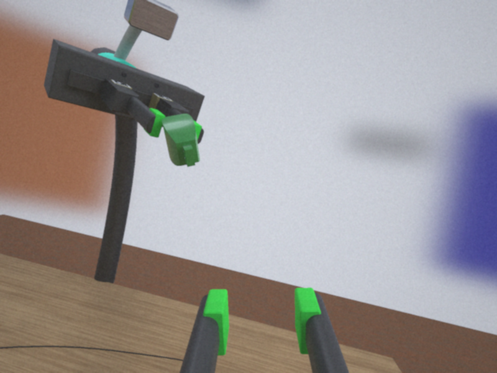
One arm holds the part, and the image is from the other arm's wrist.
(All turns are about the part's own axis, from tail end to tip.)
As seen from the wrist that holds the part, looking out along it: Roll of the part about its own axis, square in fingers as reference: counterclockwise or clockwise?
clockwise
